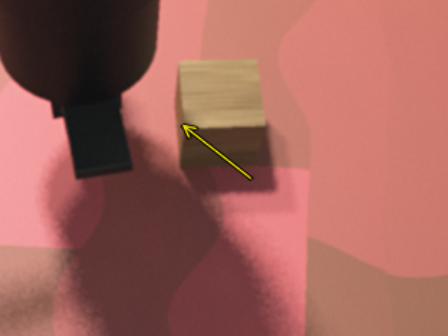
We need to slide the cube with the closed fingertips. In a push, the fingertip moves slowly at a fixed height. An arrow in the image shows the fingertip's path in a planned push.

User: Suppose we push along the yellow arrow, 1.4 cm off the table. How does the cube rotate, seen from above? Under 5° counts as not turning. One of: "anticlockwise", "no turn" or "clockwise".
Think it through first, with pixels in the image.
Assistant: The push goes from (250, 178) to (183, 125).
In the image, it goes mostly left.
The center of mass is at (217, 113).
The push's line passes below the center of mass.
Pushing left, below the center of mass, turns it clockwise.
Answer: clockwise
